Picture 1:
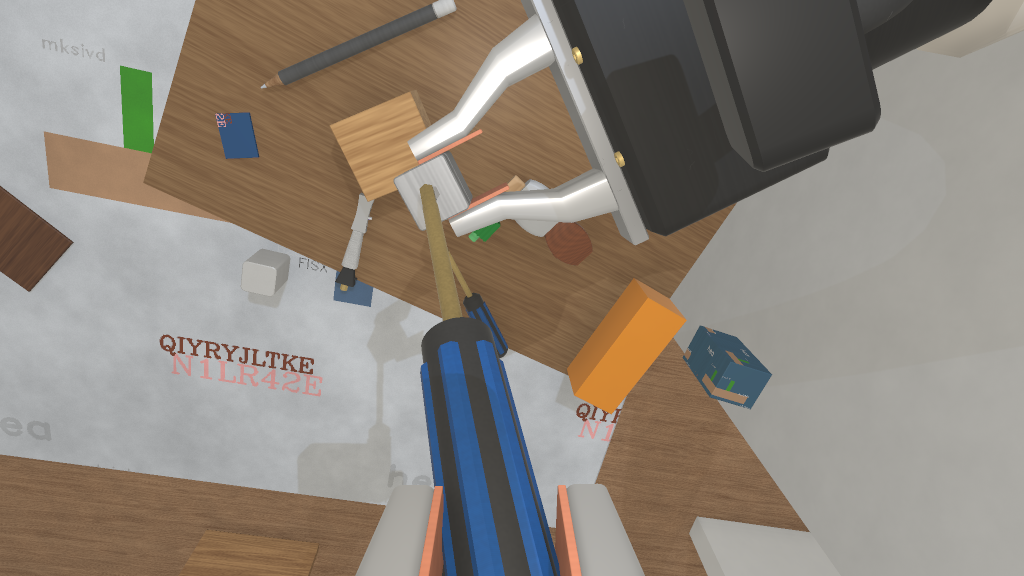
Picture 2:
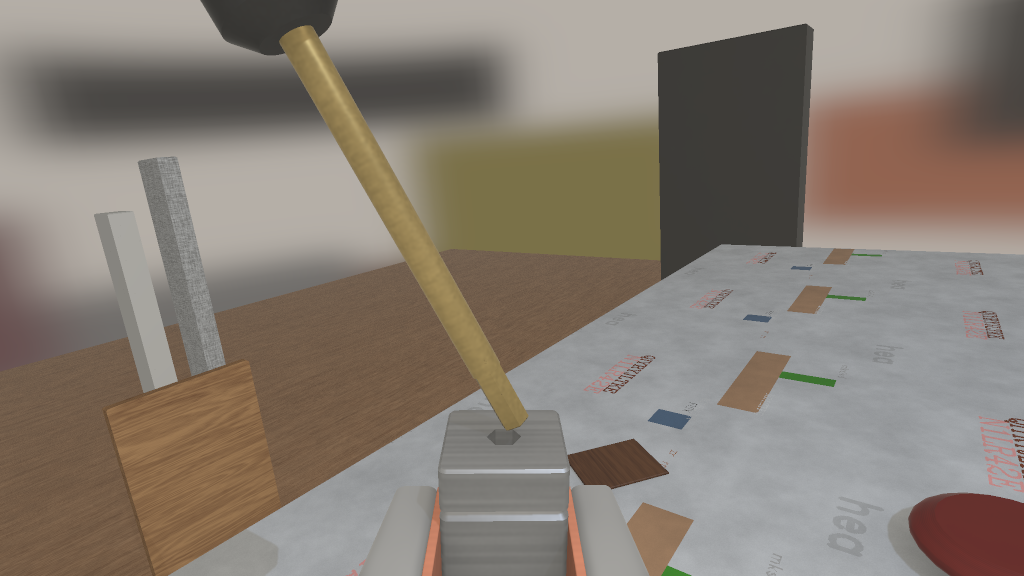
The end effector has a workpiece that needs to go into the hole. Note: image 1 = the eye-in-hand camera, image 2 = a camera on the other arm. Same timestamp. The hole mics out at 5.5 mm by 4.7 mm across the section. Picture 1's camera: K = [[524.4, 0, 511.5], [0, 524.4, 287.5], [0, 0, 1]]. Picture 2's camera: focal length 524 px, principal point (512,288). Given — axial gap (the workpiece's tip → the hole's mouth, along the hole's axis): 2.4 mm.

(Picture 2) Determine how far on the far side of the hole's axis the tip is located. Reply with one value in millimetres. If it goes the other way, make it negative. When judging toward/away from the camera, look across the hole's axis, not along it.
0

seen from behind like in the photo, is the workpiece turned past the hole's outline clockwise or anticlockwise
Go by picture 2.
clockwise

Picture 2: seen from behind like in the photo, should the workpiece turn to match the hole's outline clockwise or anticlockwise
anticlockwise

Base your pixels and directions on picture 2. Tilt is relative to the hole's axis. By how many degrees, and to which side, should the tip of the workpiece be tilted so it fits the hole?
27° to the left

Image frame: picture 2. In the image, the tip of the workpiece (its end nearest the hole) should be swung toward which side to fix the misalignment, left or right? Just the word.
left

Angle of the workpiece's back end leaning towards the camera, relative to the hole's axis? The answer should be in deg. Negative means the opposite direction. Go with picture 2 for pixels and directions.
1
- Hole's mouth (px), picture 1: (431,193)
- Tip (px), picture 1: (426,189)
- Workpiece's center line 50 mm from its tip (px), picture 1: (448,297)
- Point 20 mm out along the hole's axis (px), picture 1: (422,203)
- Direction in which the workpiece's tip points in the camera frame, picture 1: [-0.22, -0.66, 0.72]
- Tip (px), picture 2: (516,422)
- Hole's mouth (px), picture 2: (504,436)
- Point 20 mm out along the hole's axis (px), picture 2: (503,315)
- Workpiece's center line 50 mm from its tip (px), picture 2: (347,124)
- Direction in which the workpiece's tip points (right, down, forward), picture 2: [0.45, 0.86, 0.24]
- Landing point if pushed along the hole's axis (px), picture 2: (516,435)
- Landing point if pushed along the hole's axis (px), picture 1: (427,188)

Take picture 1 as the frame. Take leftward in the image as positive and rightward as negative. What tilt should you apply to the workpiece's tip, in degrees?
-12°

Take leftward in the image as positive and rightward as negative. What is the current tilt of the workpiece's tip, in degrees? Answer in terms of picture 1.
12°

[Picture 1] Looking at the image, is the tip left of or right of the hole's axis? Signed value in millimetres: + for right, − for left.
-1

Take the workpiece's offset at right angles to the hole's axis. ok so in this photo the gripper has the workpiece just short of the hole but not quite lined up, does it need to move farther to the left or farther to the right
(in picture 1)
farther to the right

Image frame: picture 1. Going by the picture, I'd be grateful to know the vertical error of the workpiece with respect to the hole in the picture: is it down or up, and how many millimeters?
Up, 2 mm

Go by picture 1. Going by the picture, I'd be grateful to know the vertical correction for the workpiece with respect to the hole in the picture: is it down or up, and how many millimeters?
Down, 2 mm
